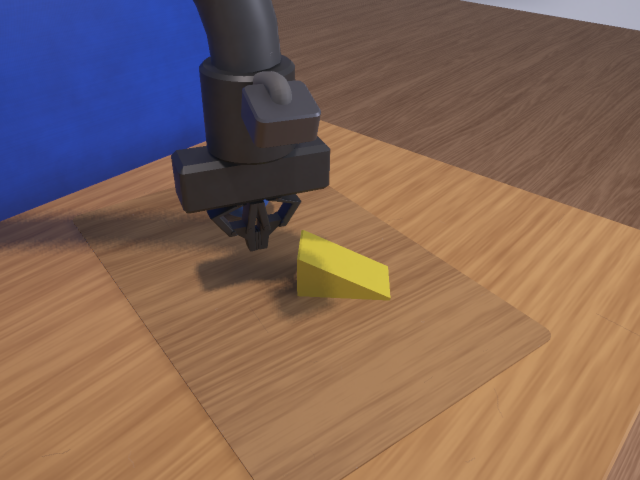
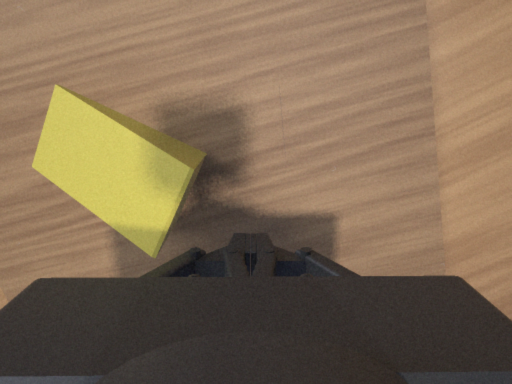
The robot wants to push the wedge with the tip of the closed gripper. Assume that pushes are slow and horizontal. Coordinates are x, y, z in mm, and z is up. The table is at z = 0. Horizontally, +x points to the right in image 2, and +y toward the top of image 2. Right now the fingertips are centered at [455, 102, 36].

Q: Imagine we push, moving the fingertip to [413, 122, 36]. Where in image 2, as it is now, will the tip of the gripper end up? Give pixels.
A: [161, 205]

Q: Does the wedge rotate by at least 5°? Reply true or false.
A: false

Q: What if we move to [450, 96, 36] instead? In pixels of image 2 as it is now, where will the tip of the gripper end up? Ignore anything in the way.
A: [241, 255]

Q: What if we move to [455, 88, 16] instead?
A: [250, 250]

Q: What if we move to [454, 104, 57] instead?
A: [249, 262]
